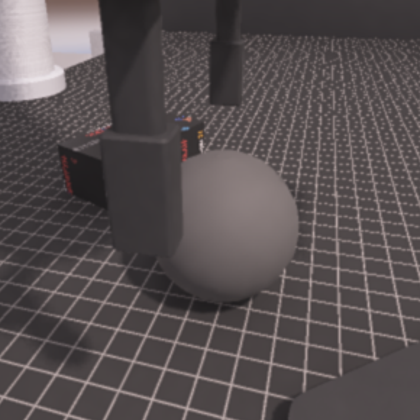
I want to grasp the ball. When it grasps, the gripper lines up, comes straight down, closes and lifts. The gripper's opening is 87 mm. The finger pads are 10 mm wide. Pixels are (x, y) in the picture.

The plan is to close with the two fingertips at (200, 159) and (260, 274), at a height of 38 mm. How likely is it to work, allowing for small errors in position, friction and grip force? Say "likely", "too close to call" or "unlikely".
too close to call
